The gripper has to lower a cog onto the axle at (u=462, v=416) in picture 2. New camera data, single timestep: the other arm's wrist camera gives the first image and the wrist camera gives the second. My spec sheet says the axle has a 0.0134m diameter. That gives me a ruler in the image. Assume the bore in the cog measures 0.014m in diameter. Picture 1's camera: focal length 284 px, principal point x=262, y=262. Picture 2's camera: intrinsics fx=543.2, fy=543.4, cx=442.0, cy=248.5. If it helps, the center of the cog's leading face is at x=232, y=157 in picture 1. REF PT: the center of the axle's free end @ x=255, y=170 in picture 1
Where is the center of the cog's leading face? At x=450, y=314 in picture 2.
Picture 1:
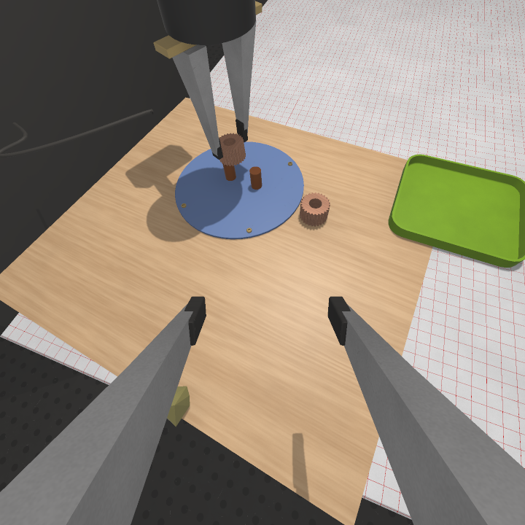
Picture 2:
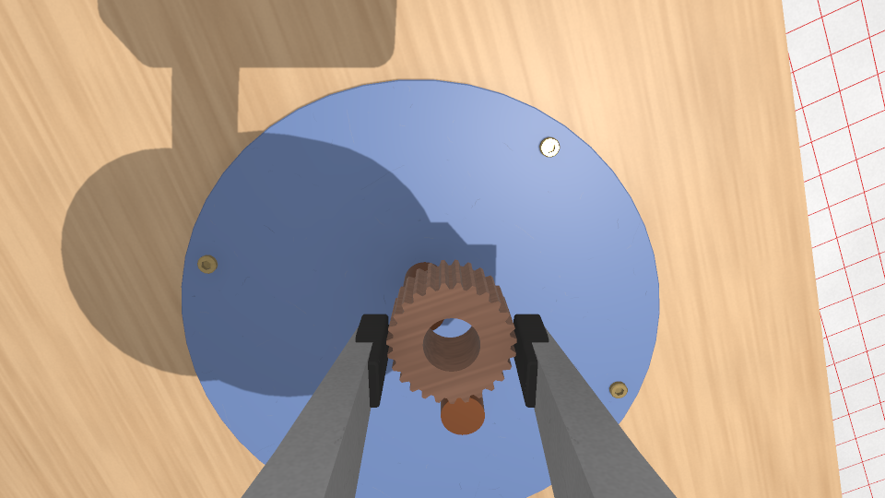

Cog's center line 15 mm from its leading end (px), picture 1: x=230, y=146
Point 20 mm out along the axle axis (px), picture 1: x=253, y=156
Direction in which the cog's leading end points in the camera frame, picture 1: [0.08, 0.52, 0.85]
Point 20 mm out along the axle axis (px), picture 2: x=465, y=460
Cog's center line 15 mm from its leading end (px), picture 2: x=451, y=335
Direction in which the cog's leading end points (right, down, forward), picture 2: [0.00, -0.25, 0.97]
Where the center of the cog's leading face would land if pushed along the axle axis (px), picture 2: x=450, y=311
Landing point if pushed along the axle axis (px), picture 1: x=232, y=158

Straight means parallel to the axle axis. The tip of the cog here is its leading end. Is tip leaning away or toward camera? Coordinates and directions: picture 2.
away

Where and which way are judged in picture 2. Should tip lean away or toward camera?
toward

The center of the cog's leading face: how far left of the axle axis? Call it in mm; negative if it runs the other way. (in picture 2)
2.1

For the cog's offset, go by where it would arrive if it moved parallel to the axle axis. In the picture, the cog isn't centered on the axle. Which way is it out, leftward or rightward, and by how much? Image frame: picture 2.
Leftward, 2.1 mm

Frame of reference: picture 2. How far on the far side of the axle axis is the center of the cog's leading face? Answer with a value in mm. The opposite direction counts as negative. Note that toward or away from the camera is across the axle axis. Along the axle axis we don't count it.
-34.6

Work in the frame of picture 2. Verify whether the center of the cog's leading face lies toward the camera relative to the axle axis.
Yes

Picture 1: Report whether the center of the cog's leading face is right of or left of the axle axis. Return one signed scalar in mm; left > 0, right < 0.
24.1

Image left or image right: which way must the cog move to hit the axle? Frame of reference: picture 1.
Image right
